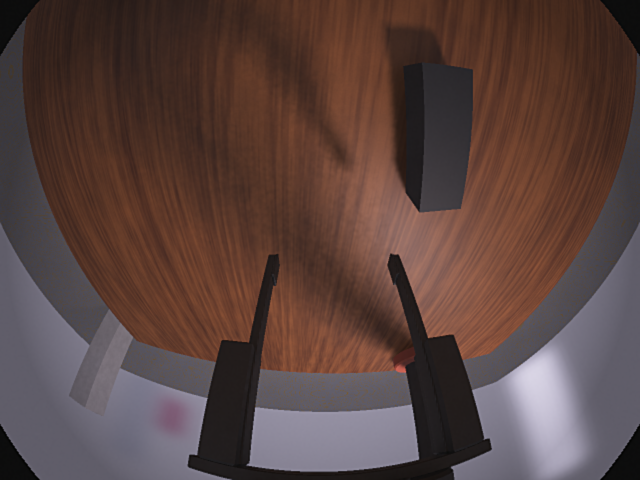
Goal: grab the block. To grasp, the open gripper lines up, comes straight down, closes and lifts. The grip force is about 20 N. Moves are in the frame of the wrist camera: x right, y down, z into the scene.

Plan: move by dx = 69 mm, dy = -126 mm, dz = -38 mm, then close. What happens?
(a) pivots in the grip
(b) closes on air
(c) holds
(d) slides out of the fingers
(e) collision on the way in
c

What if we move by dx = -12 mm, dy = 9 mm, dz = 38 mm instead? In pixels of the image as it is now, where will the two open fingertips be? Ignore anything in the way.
(273, 266) and (360, 266)

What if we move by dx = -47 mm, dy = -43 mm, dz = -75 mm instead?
(141, 165) and (314, 146)

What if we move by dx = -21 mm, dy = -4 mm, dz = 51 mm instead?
(266, 249) and (348, 249)

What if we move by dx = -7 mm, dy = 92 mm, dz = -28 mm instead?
(267, 404) and (379, 403)
